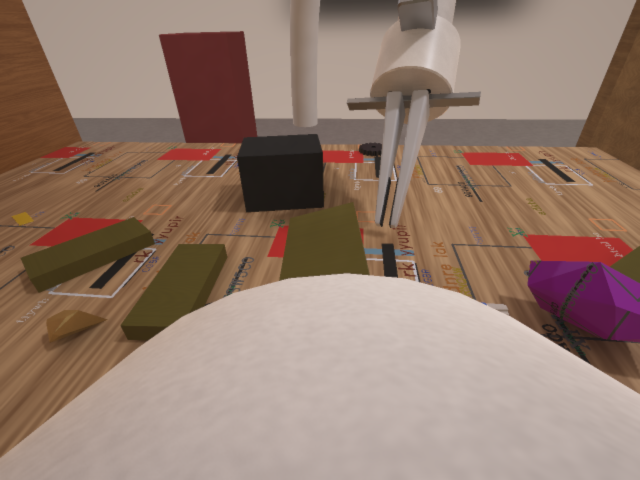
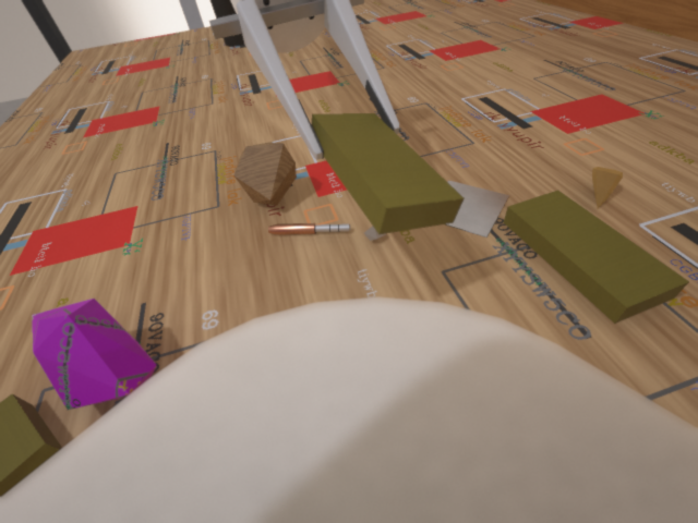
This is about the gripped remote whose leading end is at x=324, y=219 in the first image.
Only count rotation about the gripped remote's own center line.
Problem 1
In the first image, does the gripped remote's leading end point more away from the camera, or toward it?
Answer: Away
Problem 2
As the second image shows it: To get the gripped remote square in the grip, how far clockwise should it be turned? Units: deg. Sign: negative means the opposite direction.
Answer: -16
